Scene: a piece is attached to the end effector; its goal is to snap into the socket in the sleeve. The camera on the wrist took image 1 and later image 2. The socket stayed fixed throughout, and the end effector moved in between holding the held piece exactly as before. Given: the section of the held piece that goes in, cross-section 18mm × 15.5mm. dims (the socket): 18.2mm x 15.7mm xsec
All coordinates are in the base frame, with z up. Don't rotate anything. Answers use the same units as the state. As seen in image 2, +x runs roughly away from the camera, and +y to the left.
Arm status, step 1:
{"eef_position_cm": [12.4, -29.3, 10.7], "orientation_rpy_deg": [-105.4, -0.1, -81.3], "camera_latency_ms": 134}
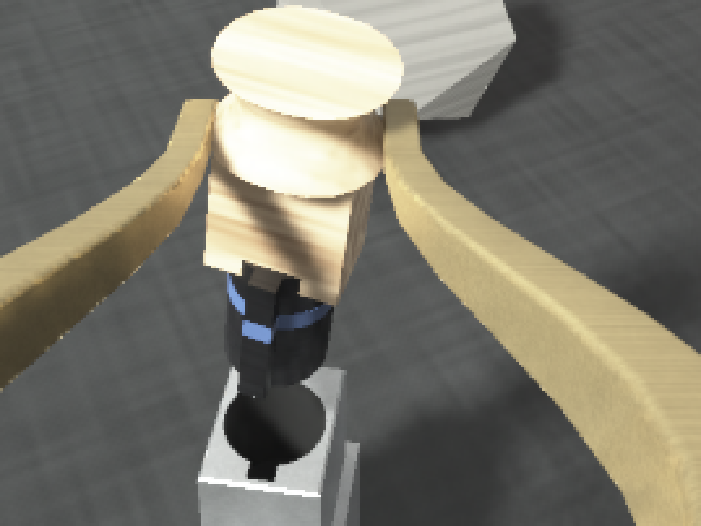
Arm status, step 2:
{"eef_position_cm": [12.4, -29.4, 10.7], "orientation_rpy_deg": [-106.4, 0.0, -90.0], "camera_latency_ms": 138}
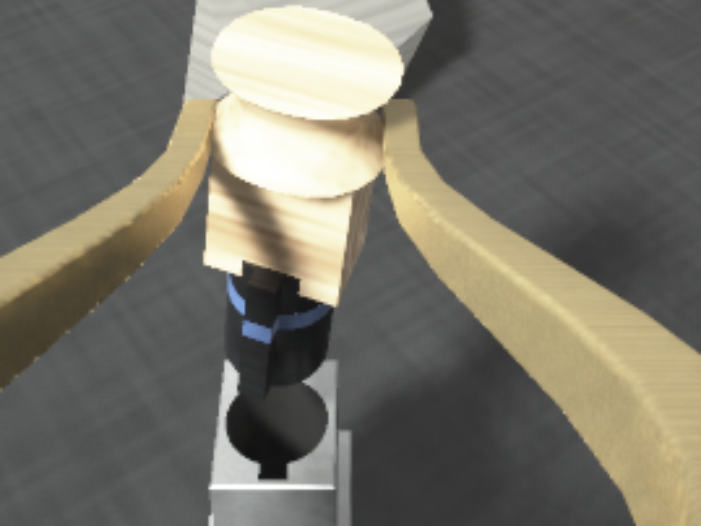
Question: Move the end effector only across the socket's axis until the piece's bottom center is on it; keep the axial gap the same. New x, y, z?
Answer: [12.2, -29.4, 10.7]
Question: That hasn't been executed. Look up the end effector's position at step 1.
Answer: [12.4, -29.3, 10.7]
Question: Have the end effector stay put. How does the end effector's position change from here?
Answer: [0.0, 0.0, 0.0]
